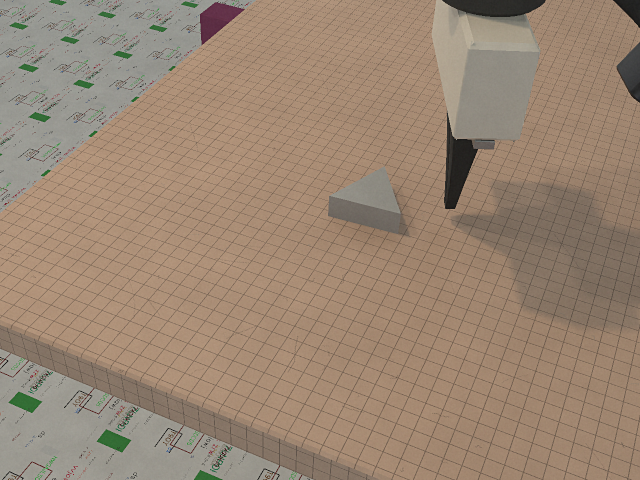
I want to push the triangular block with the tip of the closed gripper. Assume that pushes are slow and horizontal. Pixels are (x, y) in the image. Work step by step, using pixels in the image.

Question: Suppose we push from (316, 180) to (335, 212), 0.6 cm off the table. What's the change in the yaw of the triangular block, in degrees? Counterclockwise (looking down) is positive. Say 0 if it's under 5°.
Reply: Center of mass: (370, 201)
Looking along the push, its line passes 2.8 cm right of the center of mass.
Pushing on the right turns it counterclockwise.
Answer: 23
